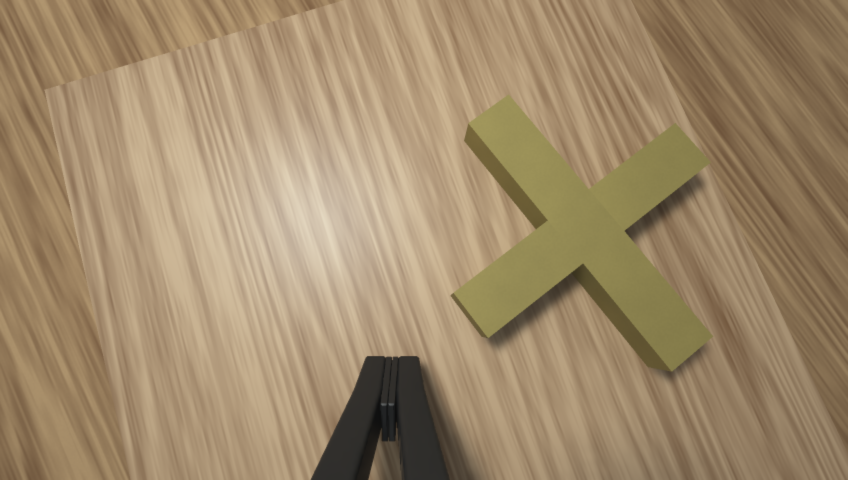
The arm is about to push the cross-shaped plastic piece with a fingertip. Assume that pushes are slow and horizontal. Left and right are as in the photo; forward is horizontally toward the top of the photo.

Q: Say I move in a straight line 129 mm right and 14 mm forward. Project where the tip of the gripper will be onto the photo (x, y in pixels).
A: (721, 336)

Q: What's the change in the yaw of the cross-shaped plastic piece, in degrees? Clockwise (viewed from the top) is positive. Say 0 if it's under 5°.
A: -23

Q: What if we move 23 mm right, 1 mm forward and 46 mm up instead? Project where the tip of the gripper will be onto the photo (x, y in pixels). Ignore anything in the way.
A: (464, 384)
